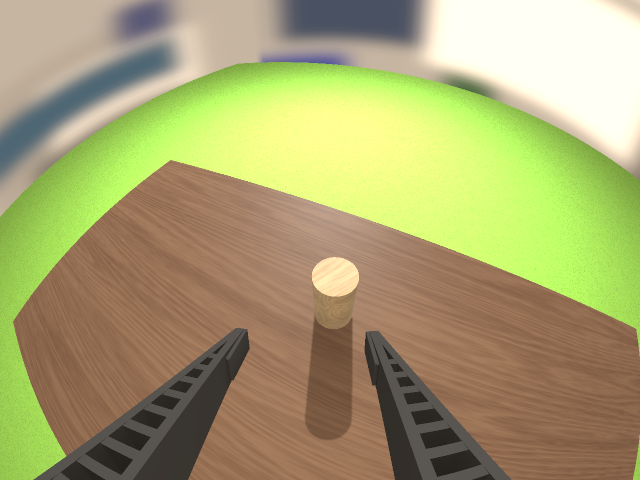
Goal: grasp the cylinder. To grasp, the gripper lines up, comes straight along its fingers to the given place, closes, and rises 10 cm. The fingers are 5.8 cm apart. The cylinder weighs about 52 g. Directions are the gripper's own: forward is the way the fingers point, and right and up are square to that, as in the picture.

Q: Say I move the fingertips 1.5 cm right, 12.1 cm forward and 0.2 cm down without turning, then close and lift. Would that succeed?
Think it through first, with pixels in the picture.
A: Open fingertips: (300, 276) and (362, 276)
Their height above the table: 5.0 cm
Way in: clear.
The fingers overlap it by 3.8 cm from their tips.
Width at the pads: 3.9 cm
Once gripped, the pads press on it head-on.
Weight: about 52 g
Center of mass: (334, 296)
The pads can hold that.
Answer: Yes.

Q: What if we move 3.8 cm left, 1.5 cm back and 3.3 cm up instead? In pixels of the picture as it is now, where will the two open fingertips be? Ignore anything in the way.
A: (157, 282) and (278, 288)

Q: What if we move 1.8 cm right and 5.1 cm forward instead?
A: (295, 302) and (380, 302)
